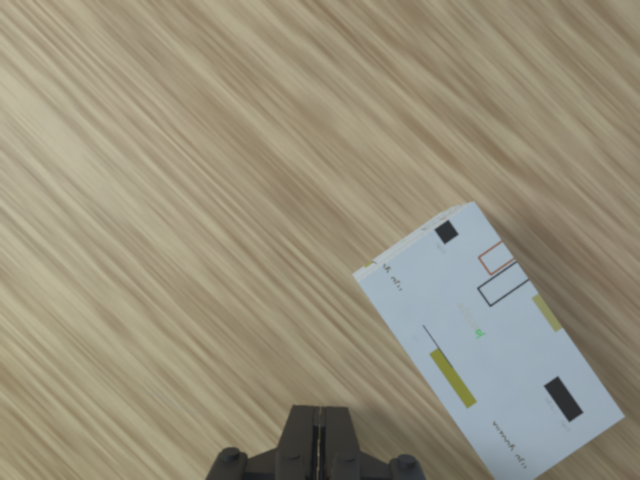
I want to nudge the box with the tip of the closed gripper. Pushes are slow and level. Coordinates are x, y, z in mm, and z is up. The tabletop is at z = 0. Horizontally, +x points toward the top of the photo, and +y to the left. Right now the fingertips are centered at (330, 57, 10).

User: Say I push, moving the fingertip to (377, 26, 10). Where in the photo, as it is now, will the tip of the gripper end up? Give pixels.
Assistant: (410, 298)

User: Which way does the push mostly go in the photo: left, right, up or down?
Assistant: up

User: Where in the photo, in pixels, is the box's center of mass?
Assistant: (474, 338)

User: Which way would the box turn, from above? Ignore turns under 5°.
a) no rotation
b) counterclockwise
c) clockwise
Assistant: c
